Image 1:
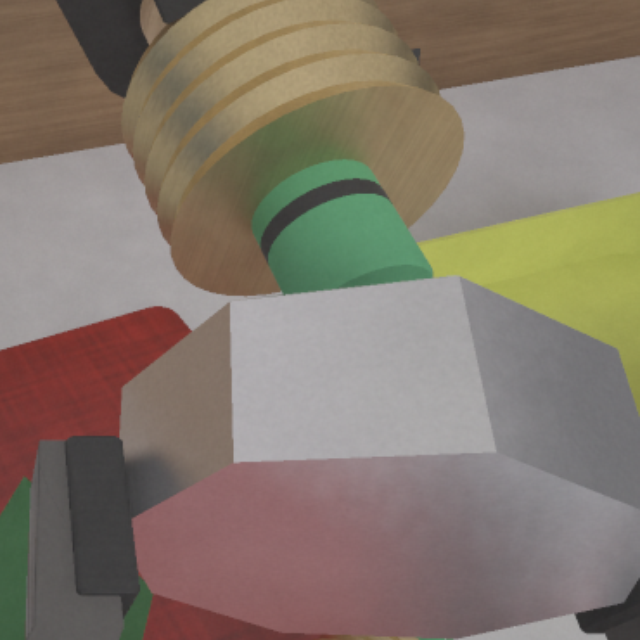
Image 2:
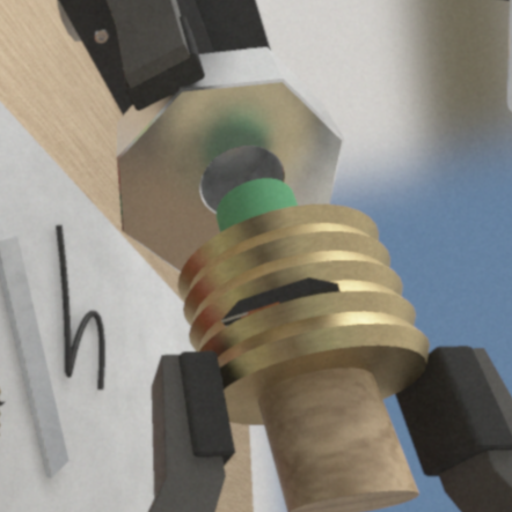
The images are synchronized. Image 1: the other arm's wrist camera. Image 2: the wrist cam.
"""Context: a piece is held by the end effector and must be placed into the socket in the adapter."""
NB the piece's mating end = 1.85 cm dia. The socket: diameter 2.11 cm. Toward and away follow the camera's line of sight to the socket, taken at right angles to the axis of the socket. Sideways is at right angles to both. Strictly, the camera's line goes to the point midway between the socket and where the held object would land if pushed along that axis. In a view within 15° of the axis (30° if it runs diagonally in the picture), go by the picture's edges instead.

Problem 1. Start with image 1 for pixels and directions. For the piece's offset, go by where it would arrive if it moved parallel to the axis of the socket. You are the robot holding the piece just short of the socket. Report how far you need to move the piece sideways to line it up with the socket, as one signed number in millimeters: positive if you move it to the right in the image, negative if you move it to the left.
-2.6 mm

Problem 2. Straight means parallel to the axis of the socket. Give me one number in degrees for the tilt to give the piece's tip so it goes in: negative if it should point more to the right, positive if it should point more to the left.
+17°
